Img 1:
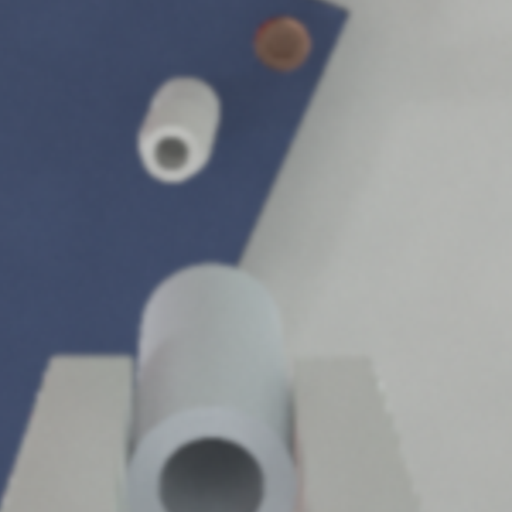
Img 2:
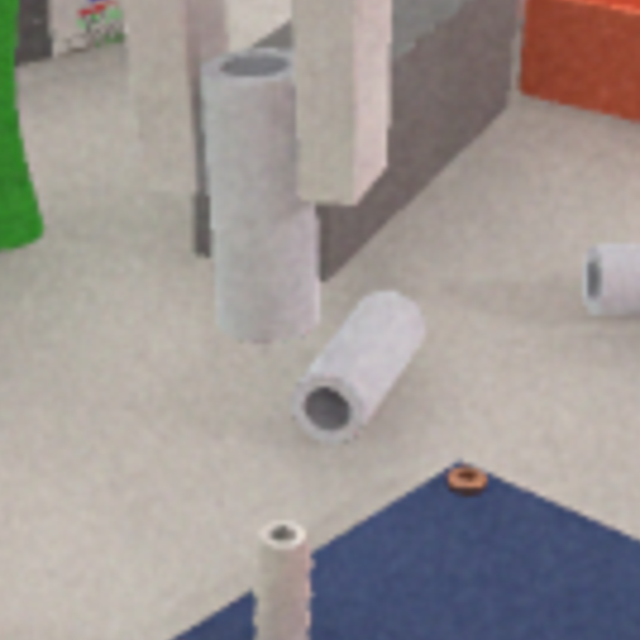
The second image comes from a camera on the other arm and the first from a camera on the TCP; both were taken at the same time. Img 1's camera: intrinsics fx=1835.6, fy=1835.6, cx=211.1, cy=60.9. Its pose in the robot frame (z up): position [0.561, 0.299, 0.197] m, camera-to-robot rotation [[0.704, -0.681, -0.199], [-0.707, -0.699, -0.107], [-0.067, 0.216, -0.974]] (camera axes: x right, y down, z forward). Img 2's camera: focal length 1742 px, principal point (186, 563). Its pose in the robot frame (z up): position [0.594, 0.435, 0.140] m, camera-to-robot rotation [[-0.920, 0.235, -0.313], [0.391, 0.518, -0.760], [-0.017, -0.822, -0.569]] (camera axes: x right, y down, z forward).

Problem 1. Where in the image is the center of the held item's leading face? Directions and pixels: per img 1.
(211, 329)

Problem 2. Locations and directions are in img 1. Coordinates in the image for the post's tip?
(171, 153)

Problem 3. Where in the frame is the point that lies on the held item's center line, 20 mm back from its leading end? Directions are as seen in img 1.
(211, 423)

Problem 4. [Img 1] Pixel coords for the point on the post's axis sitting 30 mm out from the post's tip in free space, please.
(139, 249)

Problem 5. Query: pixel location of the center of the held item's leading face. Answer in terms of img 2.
(269, 321)

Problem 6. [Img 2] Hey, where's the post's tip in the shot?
(283, 534)

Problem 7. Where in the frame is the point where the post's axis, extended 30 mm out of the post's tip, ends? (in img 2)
(287, 312)

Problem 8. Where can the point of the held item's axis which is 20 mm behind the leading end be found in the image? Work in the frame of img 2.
(260, 160)

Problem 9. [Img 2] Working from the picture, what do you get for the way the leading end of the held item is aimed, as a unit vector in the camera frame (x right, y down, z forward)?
[0.08, 0.84, 0.54]

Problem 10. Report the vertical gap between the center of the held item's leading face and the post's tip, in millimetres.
23.4 mm

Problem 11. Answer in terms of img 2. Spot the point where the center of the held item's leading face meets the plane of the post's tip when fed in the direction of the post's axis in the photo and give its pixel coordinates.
(267, 487)

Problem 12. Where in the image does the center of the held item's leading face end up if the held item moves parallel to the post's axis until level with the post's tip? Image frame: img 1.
(227, 245)

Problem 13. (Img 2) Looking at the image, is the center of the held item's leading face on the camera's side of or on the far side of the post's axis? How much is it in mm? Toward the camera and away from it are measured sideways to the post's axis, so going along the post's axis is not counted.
far side, 10.8 mm

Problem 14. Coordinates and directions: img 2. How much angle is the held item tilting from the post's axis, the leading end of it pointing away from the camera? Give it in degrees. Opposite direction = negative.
-1

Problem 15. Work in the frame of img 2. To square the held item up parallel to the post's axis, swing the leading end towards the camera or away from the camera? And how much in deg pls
away, 1°

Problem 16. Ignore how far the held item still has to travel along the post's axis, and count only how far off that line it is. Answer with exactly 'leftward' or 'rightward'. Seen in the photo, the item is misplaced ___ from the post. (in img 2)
leftward

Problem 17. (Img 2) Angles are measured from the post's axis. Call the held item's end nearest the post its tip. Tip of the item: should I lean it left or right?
Left.

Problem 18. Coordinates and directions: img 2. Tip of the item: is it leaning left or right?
Right.

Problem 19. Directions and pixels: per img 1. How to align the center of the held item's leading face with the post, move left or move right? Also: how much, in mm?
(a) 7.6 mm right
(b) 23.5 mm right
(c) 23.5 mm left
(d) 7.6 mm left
d

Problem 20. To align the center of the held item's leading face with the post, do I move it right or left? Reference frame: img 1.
left
